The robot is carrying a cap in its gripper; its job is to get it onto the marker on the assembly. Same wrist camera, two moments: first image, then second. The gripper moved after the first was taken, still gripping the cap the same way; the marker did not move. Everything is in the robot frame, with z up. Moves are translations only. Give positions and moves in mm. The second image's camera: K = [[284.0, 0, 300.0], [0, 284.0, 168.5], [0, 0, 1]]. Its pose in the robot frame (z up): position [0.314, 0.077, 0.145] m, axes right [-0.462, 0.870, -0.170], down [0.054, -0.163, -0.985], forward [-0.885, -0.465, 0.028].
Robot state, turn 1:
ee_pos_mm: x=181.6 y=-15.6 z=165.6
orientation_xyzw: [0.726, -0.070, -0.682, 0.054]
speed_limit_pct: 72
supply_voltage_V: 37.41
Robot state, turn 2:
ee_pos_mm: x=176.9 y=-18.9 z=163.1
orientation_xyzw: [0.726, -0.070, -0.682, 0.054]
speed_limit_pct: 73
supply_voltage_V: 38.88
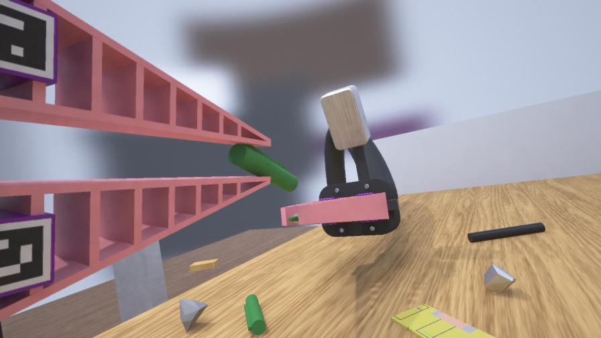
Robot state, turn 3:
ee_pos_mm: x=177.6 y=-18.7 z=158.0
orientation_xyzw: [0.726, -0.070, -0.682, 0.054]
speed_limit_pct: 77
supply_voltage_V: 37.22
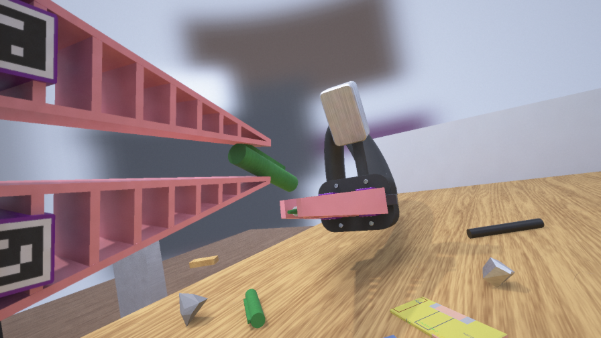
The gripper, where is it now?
x=177.6 y=-18.7 z=158.0

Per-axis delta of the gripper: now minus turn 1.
x=-4.0 y=-3.1 z=-7.6
